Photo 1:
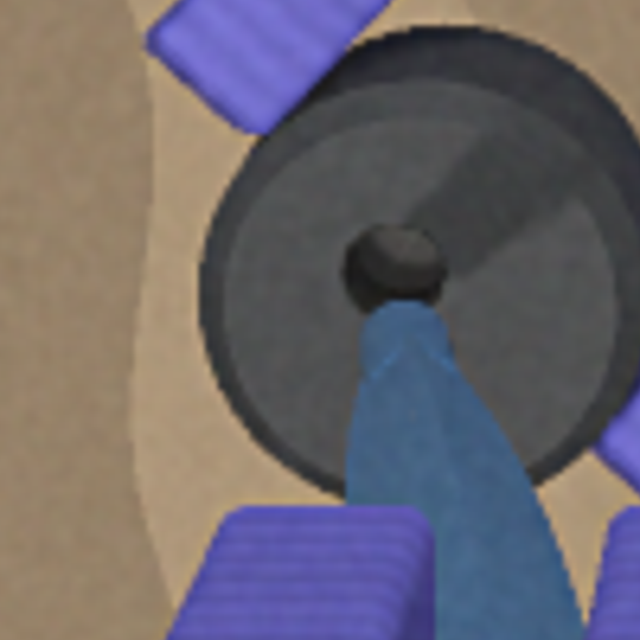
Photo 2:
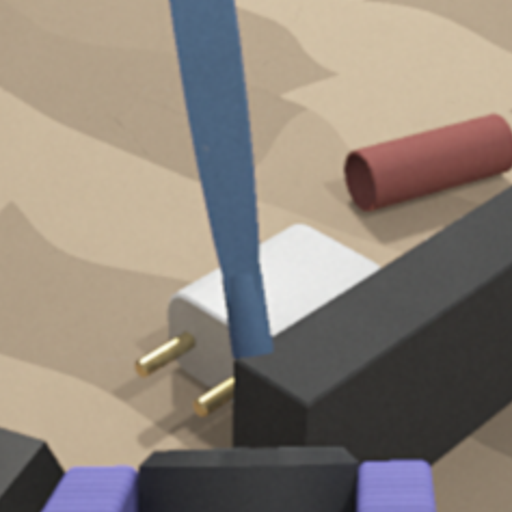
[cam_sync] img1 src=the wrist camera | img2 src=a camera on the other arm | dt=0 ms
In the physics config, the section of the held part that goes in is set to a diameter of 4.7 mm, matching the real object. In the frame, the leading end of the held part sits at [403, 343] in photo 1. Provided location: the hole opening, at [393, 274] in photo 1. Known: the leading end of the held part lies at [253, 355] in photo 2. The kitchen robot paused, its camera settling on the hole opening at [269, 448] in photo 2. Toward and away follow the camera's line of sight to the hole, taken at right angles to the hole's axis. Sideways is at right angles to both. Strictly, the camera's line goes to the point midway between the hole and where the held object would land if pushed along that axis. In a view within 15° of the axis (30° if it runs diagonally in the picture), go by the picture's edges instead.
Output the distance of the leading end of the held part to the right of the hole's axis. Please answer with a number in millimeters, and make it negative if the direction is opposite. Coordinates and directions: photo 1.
+1.9
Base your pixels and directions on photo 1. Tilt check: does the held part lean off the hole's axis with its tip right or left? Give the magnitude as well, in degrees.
Left, 9.4°
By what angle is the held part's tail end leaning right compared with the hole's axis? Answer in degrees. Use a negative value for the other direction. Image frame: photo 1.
+9.4
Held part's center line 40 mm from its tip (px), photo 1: [465, 602]
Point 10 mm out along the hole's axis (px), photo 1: [371, 326]
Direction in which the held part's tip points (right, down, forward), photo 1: [-0.20, -0.18, 0.96]
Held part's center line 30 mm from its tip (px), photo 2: [215, 91]
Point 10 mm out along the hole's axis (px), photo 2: [269, 359]
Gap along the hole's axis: 10.5 mm
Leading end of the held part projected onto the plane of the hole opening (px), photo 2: [253, 448]
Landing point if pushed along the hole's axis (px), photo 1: [424, 288]
